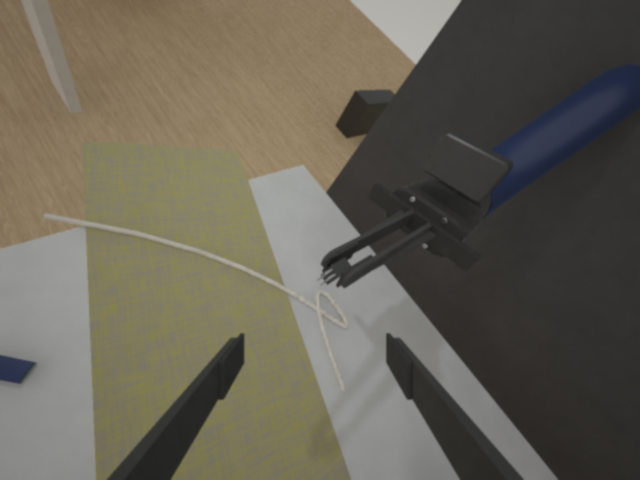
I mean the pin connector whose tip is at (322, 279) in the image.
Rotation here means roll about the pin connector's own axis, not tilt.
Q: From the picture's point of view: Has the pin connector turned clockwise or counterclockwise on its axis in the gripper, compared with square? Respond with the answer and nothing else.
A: clockwise

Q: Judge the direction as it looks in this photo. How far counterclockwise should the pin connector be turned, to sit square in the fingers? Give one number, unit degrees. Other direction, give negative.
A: 16.4

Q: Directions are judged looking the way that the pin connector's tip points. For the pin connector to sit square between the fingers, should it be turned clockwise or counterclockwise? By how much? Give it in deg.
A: clockwise, 16.4 deg
